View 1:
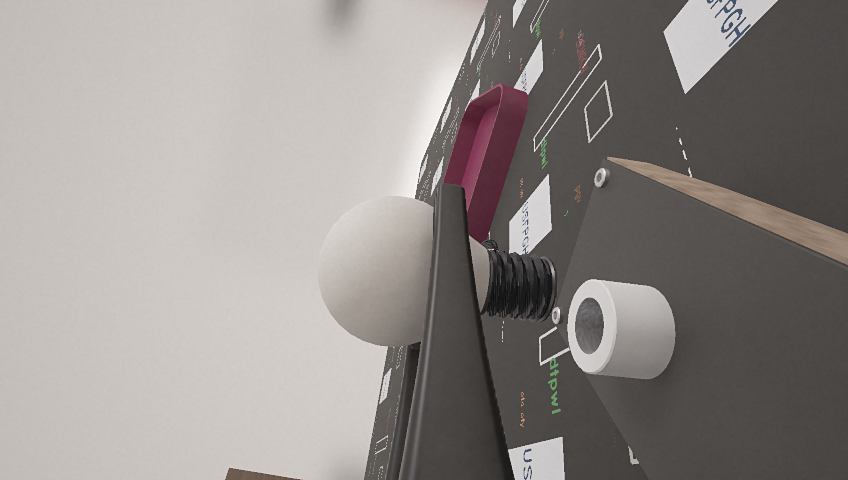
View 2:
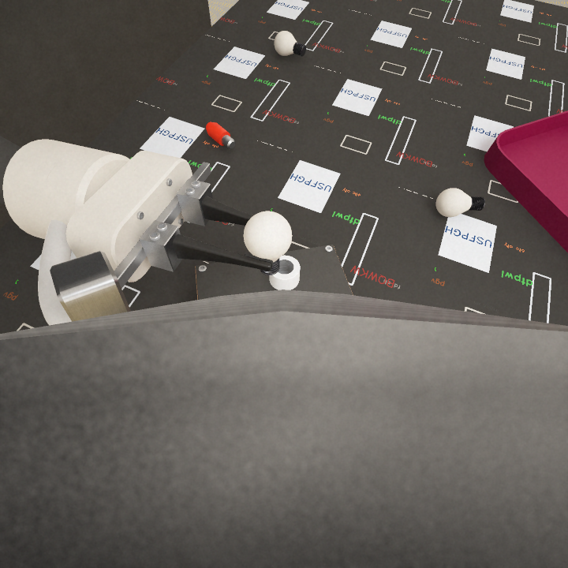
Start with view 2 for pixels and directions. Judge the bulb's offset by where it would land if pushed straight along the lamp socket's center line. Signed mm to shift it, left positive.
-11 mm

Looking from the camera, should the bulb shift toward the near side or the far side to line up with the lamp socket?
Far side
